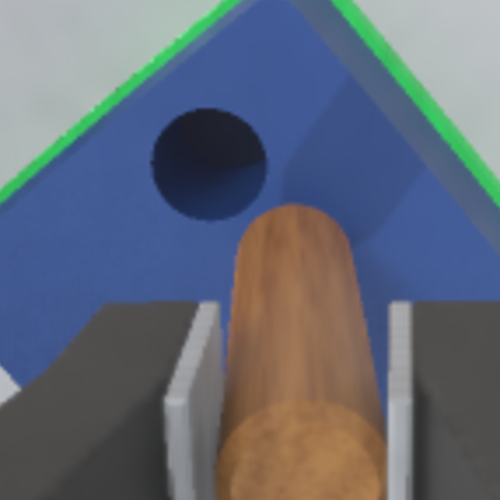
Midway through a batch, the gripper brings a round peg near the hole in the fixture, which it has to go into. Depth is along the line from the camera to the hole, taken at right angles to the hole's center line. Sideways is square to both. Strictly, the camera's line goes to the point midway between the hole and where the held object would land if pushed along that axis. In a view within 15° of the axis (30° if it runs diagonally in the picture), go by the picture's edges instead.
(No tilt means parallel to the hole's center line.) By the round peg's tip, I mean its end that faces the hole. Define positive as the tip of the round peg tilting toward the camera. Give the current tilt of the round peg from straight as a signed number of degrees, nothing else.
-5
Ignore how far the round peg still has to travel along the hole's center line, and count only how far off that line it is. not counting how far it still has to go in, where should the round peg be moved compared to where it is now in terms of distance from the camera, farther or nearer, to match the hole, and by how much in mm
nearer, 8 mm
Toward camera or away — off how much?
8 mm away from the camera.
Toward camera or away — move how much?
8 mm toward the camera.
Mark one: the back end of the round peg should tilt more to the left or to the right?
left
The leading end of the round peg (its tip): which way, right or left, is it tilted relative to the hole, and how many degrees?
Left, 3°
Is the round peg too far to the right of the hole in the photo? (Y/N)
Y
